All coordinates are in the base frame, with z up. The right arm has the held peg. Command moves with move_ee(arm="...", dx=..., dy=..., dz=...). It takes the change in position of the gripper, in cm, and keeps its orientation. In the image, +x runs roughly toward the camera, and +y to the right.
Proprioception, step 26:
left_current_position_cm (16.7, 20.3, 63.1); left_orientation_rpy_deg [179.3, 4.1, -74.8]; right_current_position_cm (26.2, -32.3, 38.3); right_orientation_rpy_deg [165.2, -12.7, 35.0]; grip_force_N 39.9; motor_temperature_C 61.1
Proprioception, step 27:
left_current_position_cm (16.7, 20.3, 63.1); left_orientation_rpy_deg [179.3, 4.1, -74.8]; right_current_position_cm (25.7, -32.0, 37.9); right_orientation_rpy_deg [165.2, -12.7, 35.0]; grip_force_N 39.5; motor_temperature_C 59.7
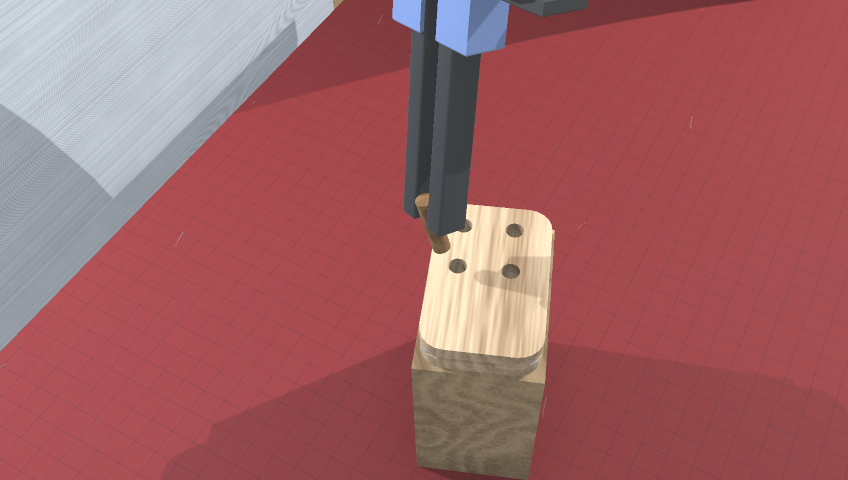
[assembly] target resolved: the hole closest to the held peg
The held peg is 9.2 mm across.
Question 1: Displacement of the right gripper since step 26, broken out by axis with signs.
(-0.5, 0.3, -0.4)
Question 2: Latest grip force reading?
39.5 N
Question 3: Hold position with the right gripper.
move_ee(arm="right", dx=0.0, dy=0.0, dz=0.0)
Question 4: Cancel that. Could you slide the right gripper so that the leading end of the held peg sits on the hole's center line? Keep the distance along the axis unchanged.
move_ee(arm="right", dx=0.0, dy=0.8, dz=0.0)
